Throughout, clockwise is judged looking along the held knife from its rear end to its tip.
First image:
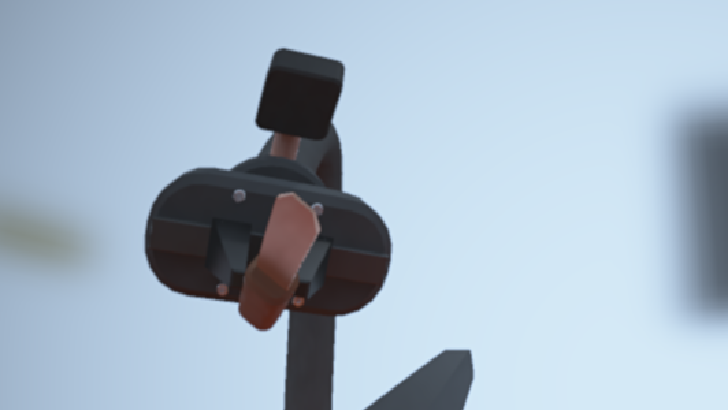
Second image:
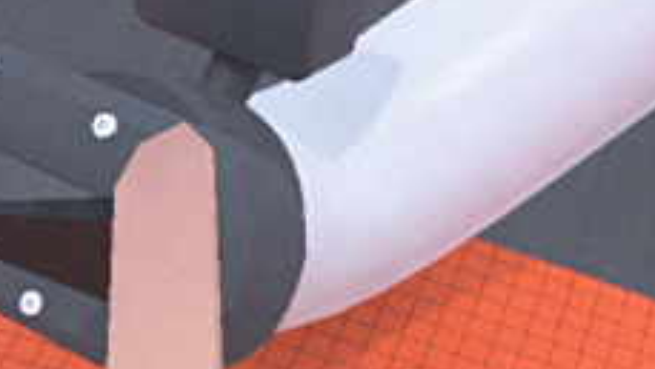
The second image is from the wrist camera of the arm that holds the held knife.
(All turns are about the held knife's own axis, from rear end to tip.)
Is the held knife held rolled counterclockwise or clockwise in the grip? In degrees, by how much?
Counterclockwise, 31°
